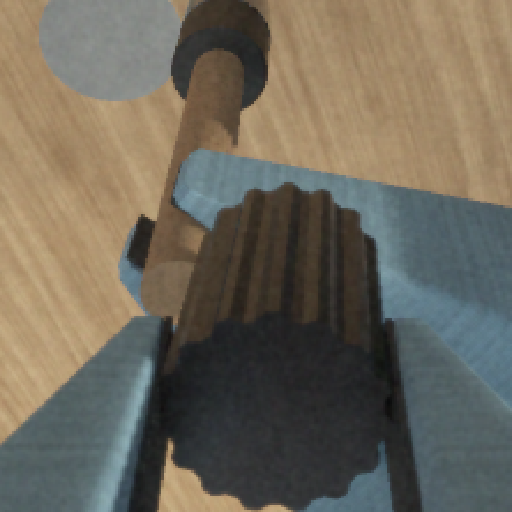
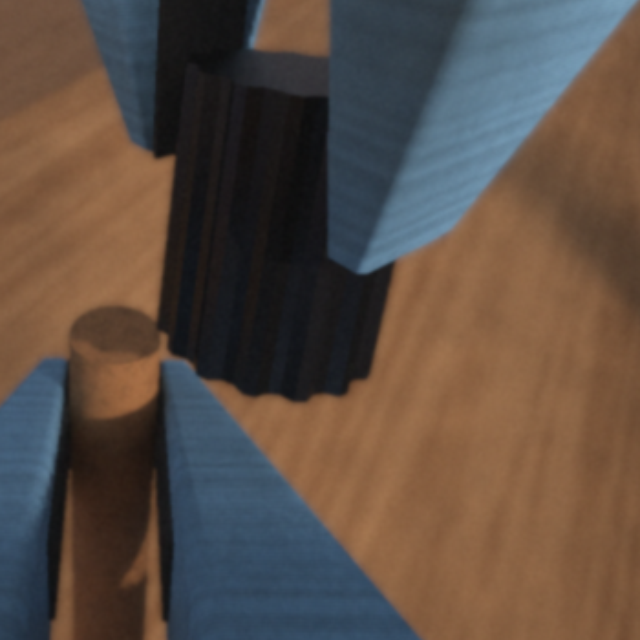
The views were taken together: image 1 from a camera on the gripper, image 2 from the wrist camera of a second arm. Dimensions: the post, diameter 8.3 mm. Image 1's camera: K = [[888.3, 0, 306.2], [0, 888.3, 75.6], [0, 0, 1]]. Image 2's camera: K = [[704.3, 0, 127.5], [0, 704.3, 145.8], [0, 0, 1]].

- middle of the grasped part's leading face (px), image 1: (288, 265)
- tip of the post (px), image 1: (179, 293)
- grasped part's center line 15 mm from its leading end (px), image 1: (279, 360)
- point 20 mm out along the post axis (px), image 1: (152, 447)
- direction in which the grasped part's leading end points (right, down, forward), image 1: [0.03, -0.30, 0.95]
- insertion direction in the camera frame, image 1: [-0.02, -0.41, 0.91]
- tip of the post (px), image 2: (114, 333)
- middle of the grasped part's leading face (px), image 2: (262, 333)
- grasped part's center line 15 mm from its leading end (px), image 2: (291, 158)
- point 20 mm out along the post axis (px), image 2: (119, 127)
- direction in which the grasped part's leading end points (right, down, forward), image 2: [-0.09, 0.95, 0.30]
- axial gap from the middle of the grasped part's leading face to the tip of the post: 4.4 mm
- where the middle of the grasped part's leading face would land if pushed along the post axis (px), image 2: (257, 375)
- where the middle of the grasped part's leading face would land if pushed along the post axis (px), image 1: (288, 239)
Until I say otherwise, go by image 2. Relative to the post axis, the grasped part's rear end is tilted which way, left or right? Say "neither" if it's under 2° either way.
right
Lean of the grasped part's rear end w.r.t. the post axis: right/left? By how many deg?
3° right
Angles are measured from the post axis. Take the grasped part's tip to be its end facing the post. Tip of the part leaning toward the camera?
Yes
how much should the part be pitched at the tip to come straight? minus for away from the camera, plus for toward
-7°
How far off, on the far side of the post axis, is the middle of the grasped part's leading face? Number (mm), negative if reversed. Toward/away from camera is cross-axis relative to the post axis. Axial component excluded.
-3.7
